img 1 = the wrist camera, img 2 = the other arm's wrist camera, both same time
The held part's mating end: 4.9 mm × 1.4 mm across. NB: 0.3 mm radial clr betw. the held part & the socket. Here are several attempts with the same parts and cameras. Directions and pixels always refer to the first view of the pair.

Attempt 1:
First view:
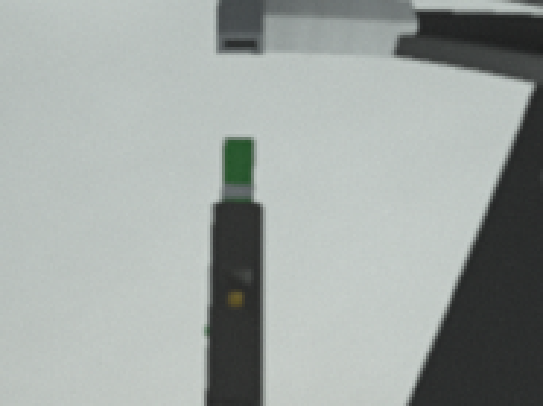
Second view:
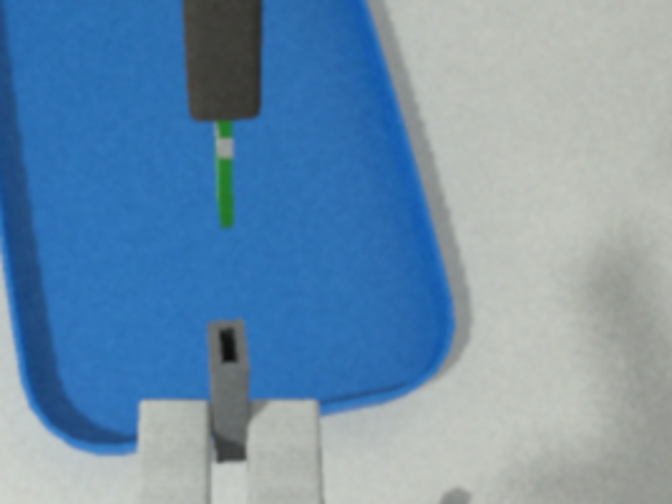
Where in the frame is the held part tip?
[238, 139]
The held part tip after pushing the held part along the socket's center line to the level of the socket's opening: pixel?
[240, 44]

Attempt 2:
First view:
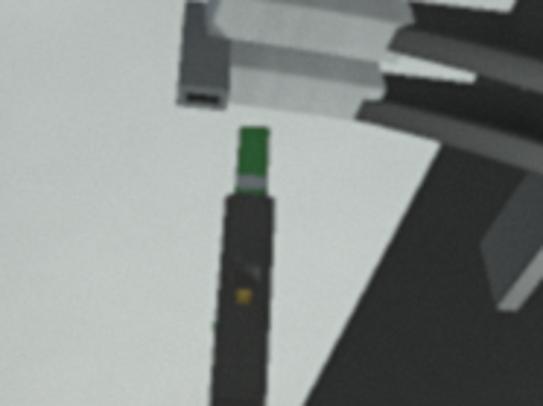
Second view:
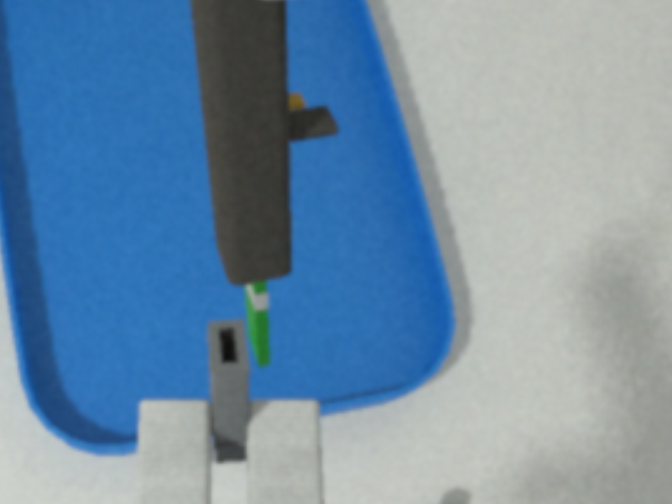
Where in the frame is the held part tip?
[254, 128]
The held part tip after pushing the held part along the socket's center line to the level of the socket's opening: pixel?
[255, 91]

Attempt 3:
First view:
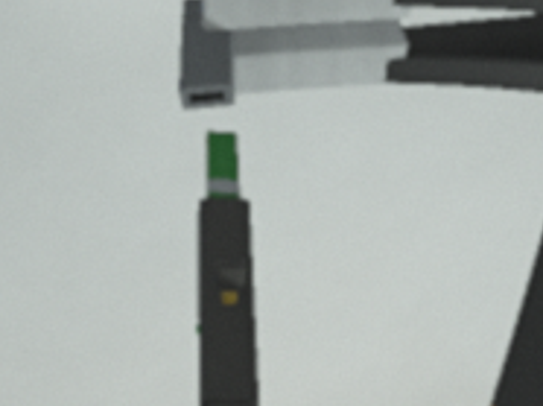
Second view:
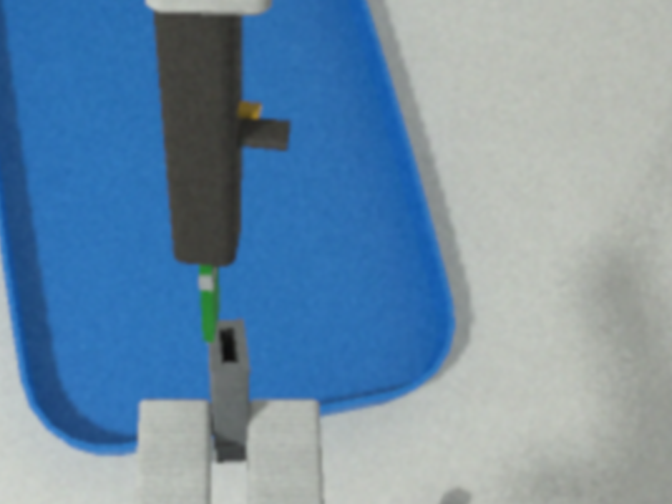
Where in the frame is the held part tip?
[221, 133]
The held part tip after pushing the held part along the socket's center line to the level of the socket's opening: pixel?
[221, 105]

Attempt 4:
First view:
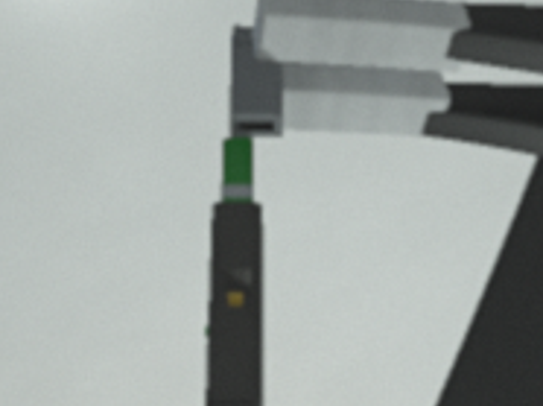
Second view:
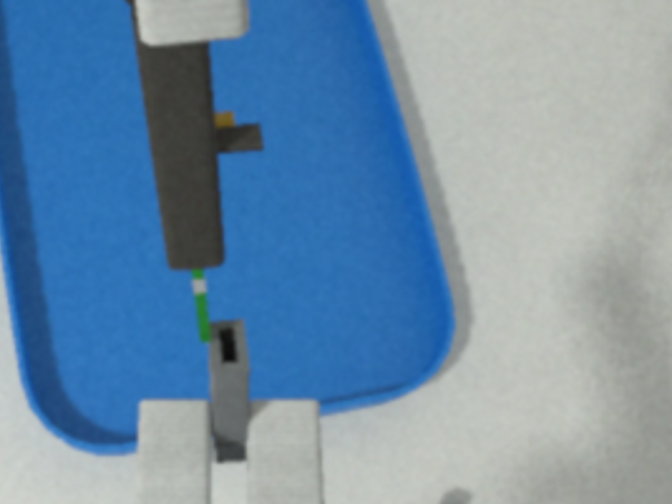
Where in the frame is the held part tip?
[238, 139]
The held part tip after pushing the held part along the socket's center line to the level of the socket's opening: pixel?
[238, 139]

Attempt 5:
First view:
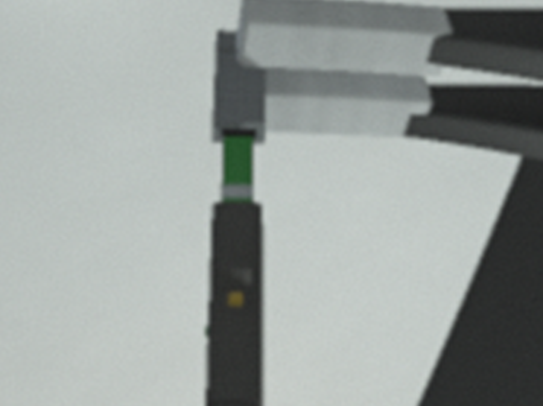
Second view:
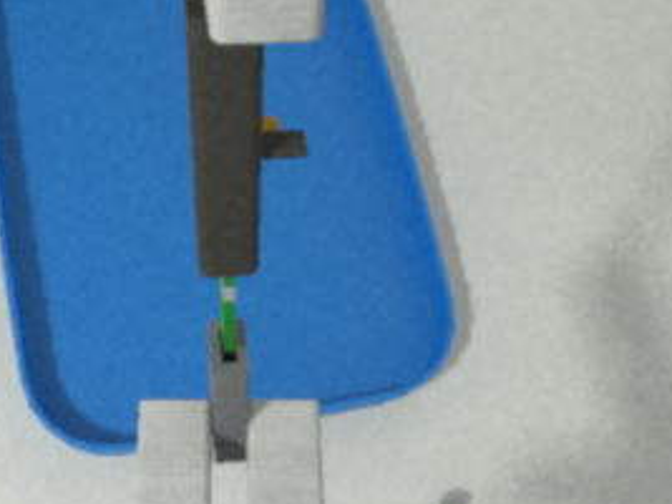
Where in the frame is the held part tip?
[238, 139]
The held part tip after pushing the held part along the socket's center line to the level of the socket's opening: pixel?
[238, 133]

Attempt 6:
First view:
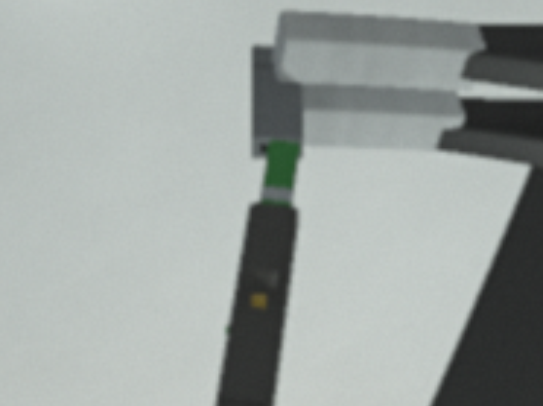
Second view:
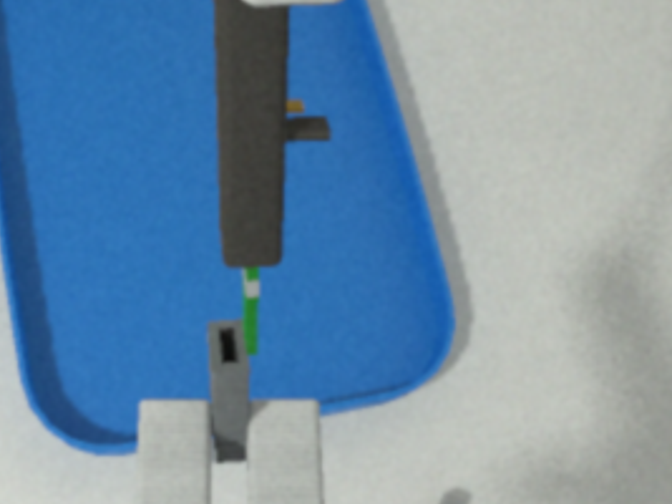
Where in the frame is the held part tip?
[285, 143]
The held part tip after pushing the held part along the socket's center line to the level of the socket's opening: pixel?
[284, 136]
